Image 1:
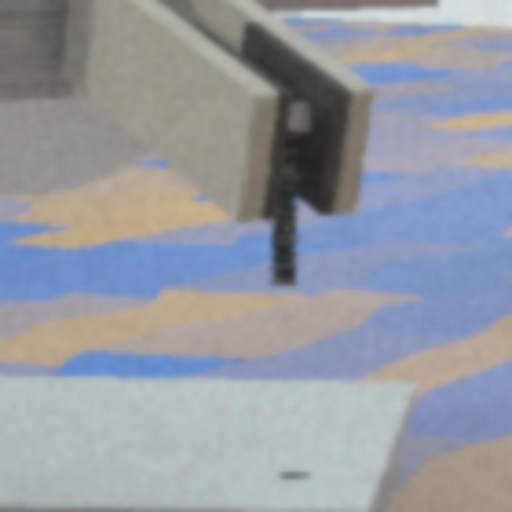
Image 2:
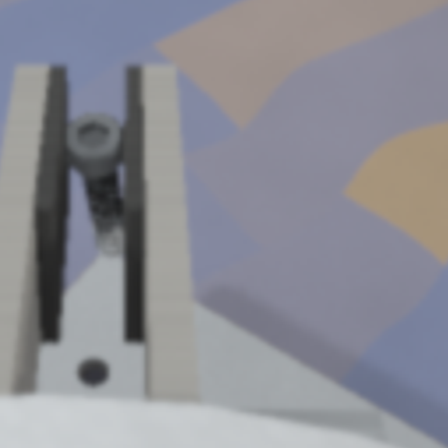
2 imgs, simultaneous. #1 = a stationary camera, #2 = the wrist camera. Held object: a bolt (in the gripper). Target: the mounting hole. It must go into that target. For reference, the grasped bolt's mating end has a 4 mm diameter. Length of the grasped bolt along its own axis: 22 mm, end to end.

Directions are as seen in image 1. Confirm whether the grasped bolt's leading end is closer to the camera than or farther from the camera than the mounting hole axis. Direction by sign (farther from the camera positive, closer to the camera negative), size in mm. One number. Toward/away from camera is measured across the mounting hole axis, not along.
-4
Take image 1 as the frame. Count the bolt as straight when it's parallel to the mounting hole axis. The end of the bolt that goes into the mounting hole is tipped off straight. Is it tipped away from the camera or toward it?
toward
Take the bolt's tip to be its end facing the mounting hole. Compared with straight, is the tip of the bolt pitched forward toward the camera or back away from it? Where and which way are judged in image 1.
The tip is pitched forward toward the camera.
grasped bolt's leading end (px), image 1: (283, 287)
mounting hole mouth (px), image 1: (294, 475)
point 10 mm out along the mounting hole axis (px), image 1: (293, 395)
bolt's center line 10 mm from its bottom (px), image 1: (284, 203)
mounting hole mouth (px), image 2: (93, 372)
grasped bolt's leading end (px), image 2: (113, 244)
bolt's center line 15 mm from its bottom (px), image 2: (99, 172)
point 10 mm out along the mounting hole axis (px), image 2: (91, 329)
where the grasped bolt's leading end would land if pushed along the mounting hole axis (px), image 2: (114, 354)
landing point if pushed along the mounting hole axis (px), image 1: (284, 482)
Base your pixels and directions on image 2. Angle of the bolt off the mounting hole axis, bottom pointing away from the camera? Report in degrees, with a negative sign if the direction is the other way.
7
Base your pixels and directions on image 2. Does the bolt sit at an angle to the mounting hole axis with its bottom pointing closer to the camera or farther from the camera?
farther
